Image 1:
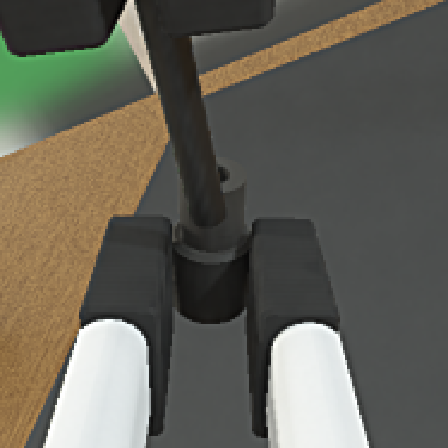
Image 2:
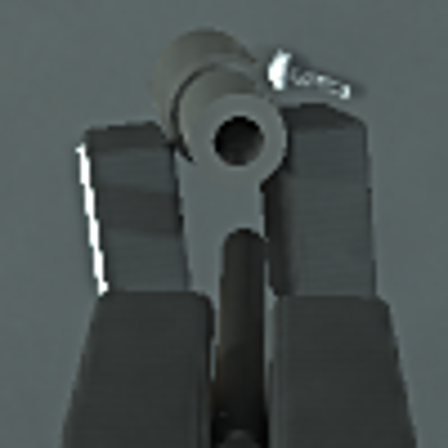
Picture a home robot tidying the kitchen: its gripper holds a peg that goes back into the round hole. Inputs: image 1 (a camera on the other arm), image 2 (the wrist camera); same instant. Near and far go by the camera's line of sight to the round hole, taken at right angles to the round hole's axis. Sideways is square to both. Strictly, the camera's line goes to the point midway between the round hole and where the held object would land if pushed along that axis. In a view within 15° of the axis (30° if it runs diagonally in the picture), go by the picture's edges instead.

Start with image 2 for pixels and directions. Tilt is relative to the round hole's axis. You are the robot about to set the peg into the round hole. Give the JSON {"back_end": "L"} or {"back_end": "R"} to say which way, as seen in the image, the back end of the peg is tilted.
{"back_end": "L"}

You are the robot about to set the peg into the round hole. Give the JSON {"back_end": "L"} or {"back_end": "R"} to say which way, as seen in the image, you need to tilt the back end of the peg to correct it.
{"back_end": "R"}

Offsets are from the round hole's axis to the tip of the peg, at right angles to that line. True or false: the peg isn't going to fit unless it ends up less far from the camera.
True

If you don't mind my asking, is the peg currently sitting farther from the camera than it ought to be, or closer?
farther

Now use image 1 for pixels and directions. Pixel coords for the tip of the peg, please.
(209, 217)

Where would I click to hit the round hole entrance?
(212, 174)

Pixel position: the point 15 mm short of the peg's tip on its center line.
(184, 112)

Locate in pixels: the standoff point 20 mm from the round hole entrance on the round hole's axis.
(215, 28)

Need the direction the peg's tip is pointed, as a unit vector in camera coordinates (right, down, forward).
[0.17, 0.72, 0.68]

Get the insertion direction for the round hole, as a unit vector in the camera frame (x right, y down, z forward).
[-0.02, 0.77, 0.64]

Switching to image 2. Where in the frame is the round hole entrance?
(238, 141)

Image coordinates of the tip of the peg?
(244, 247)

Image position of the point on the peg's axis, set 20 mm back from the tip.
(242, 349)

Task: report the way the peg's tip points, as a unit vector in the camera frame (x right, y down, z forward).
[-0.01, -0.52, 0.86]

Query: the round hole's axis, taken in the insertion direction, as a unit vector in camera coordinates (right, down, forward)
[-0.19, -0.44, 0.88]

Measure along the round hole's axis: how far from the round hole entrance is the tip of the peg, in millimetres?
0.5 mm

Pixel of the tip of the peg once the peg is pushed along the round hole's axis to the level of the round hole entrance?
(244, 245)

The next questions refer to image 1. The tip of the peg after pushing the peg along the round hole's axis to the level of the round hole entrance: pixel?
(209, 221)
